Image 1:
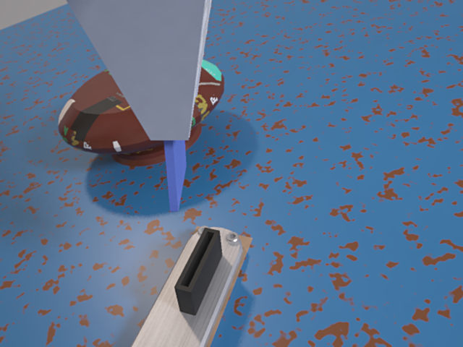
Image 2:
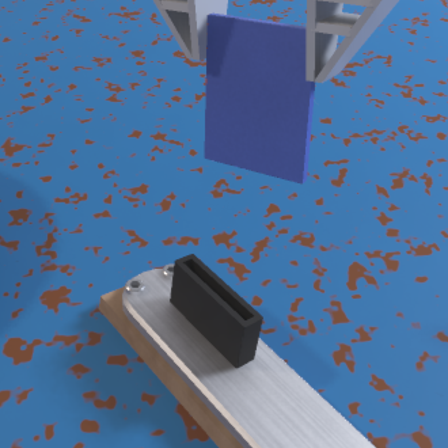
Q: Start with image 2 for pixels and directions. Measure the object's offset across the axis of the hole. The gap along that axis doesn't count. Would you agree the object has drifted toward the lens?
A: Yes
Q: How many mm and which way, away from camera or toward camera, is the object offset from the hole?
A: 3.2 mm toward the camera.
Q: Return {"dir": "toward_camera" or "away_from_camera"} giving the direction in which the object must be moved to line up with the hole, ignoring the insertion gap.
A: {"dir": "away_from_camera"}
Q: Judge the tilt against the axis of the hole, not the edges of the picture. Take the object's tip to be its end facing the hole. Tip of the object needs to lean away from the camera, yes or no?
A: Yes
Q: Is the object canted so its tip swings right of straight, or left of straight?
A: Right
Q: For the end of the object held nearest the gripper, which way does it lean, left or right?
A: left
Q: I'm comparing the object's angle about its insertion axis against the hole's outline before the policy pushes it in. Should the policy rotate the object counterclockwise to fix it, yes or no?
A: No.
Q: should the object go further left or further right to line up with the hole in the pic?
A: further left
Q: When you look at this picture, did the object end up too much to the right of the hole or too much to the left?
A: right
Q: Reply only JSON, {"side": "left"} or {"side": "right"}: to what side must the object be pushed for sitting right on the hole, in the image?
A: {"side": "left"}
